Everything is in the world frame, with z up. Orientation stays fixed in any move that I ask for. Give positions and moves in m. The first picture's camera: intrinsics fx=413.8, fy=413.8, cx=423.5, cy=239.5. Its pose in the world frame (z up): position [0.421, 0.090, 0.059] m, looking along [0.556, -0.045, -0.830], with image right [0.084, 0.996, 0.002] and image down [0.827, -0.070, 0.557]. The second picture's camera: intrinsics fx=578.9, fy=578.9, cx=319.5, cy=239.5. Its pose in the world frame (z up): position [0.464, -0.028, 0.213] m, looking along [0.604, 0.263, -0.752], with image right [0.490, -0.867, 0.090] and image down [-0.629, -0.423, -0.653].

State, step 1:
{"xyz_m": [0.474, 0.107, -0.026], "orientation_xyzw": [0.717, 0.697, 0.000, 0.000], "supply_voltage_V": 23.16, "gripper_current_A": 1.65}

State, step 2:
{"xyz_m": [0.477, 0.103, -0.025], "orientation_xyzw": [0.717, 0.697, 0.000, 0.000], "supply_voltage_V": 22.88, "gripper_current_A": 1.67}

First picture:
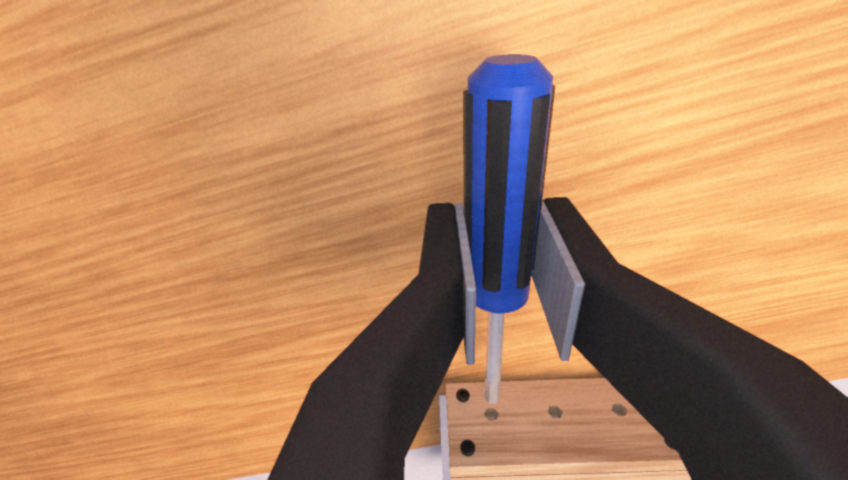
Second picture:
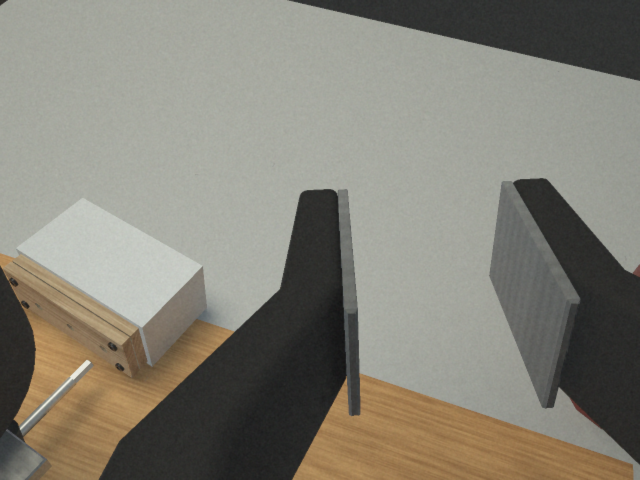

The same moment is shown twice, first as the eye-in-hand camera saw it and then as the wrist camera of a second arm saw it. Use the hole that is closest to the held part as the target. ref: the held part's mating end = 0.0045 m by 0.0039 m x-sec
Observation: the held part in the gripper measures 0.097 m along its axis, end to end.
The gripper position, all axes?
[0.477, 0.103, -0.025]
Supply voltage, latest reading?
22.88 V
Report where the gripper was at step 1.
[0.474, 0.107, -0.026]
